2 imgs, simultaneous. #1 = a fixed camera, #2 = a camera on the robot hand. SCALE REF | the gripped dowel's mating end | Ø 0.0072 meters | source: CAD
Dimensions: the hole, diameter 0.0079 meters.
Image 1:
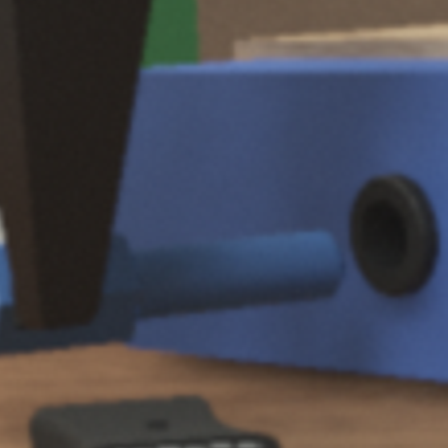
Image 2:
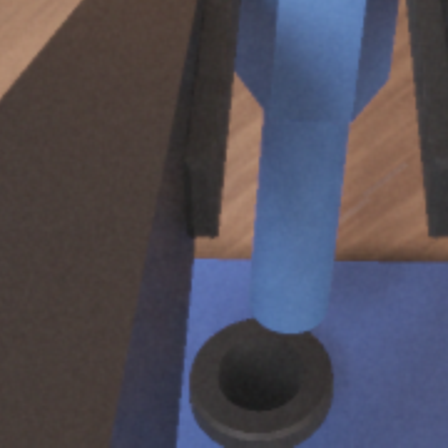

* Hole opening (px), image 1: (384, 236)

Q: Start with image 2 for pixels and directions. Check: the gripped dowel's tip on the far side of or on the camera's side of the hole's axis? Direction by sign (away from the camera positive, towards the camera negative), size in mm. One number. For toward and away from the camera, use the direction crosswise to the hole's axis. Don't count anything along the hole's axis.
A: 2.3

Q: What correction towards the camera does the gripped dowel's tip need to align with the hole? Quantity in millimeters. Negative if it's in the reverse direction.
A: 2.3
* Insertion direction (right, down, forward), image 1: [0.84, -0.03, 0.54]
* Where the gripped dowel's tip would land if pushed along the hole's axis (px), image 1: (371, 259)
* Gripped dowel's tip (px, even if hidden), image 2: (287, 308)
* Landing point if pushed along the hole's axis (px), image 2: (288, 349)
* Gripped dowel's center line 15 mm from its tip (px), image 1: (208, 277)

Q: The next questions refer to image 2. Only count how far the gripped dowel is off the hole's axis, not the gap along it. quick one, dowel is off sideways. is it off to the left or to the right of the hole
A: to the right

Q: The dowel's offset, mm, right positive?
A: 2.6 mm
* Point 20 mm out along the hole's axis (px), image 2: (255, 205)
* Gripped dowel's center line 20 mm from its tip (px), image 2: (304, 136)
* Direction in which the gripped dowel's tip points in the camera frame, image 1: [0.88, -0.04, 0.47]
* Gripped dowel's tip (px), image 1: (331, 264)
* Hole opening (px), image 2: (261, 372)

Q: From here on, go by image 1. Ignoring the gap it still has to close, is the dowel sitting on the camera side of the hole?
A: No

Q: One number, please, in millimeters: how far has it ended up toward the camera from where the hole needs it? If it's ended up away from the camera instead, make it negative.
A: -2.6 mm
